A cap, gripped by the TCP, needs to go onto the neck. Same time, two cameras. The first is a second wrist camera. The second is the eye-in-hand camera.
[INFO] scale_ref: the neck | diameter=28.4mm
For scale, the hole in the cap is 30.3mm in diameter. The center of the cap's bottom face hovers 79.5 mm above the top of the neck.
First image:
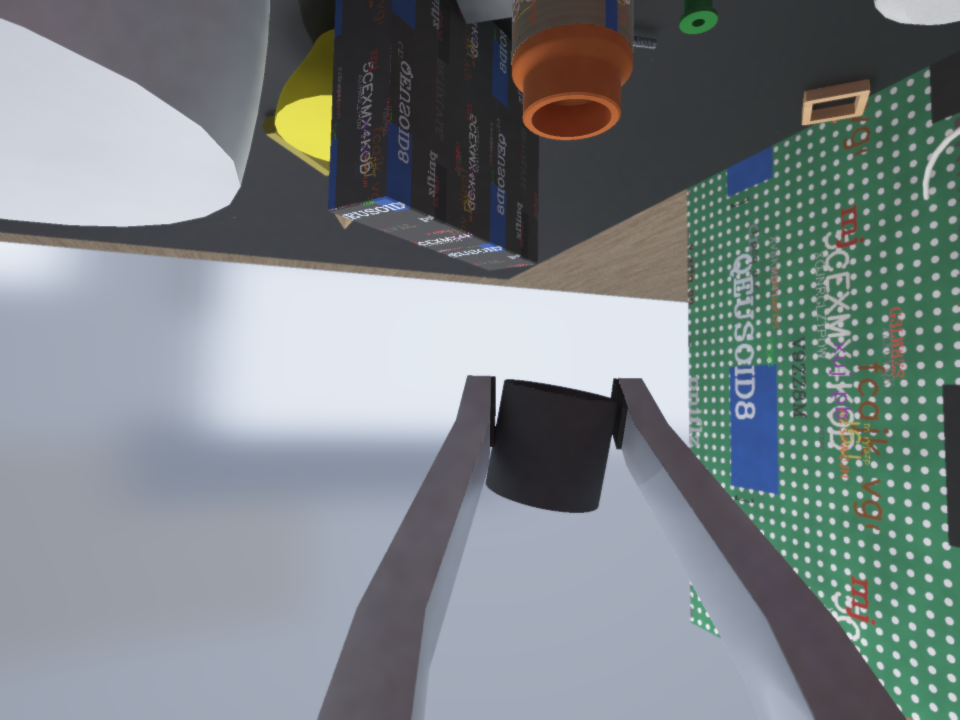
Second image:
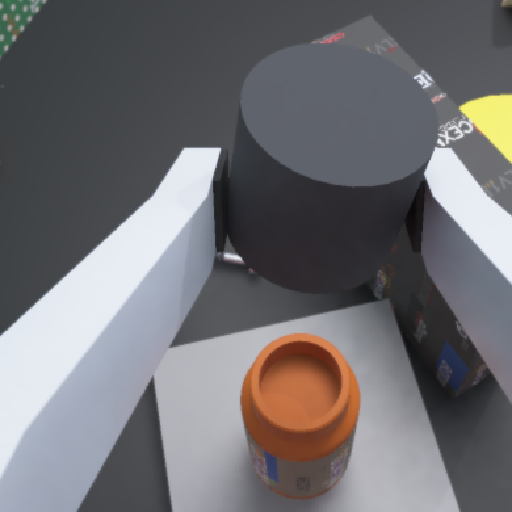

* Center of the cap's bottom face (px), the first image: (560, 389)
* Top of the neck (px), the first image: (571, 119)
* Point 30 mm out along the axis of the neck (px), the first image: (570, 219)
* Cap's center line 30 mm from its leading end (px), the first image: (542, 490)
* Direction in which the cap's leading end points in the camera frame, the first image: [0.17, -0.98, -0.05]
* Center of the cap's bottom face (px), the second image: (309, 221)
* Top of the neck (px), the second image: (300, 380)
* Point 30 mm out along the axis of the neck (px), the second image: (300, 338)
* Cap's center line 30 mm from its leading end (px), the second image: (340, 112)
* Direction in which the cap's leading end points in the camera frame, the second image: [-0.16, 0.64, 0.75]
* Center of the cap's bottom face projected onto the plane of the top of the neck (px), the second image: (307, 366)
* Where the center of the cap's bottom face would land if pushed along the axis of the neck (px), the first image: (562, 125)
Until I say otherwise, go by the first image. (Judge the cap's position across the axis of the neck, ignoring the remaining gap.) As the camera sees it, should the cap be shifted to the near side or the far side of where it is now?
the near side
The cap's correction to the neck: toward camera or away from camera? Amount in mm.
Toward camera, 3.7 mm.
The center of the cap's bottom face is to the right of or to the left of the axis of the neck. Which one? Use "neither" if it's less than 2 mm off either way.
Left
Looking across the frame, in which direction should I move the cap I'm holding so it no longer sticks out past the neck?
To the right.
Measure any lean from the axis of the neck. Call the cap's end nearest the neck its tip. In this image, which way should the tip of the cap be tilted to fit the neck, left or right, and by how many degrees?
Left, 10 degrees
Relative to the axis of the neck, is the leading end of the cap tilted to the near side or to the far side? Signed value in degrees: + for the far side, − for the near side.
-6
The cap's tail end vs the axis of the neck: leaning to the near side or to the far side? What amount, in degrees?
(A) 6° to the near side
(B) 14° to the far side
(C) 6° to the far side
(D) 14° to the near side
C
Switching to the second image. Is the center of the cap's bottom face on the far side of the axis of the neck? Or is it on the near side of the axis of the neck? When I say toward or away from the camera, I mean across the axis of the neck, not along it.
Far side
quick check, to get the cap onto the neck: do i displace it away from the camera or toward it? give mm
toward the camera, 4.0 mm
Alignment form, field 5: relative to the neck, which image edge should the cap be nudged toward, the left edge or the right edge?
Left edge
